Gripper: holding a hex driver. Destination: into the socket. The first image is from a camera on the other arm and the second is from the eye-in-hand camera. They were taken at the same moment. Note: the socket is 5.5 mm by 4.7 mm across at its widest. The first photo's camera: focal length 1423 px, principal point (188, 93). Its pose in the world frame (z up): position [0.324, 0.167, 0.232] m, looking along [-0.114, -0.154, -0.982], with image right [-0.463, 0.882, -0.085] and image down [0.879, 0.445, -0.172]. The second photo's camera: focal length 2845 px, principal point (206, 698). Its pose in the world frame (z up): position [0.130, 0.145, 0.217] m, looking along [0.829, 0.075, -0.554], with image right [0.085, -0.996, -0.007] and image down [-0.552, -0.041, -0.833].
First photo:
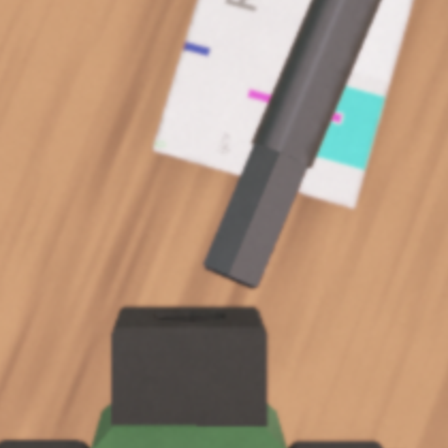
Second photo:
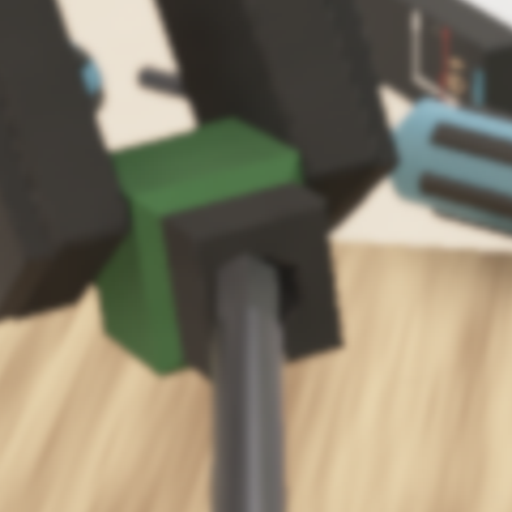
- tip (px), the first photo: (229, 279)
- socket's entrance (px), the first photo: (189, 316)
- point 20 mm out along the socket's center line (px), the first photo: (189, 52)
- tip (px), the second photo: (246, 283)
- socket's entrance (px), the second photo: (271, 294)
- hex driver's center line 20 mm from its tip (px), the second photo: (247, 401)
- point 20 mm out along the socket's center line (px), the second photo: (381, 366)
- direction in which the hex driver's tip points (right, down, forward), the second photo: [0.01, -0.53, 0.85]
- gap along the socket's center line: 3.1 mm
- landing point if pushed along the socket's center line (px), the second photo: (231, 273)
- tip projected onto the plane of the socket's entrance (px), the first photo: (229, 320)
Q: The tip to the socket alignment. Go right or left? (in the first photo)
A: left
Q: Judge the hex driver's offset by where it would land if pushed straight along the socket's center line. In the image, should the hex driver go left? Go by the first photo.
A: Yes
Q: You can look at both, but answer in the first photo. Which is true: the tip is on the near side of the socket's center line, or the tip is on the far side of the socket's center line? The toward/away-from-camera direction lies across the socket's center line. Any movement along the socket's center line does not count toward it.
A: near side
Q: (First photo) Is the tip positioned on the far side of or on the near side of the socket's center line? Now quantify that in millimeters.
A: near side, 2.4 mm
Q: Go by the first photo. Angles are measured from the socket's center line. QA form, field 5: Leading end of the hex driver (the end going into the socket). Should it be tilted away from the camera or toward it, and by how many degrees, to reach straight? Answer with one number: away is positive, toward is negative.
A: 5°
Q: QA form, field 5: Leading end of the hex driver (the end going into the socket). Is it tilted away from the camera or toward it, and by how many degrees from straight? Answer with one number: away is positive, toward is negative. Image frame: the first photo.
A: -5°
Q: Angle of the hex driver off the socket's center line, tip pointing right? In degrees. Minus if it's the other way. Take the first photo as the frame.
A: -23
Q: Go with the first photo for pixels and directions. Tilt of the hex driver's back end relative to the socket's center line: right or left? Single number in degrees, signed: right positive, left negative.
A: 23
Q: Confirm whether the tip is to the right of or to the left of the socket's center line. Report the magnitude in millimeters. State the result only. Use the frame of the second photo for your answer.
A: left, 3.3 mm
